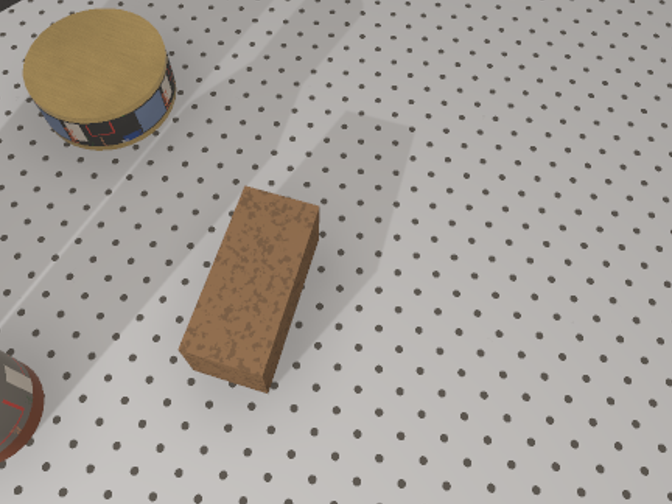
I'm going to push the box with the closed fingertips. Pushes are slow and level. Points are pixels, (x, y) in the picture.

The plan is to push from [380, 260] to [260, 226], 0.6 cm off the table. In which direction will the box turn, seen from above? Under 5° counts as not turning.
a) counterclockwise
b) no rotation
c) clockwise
a
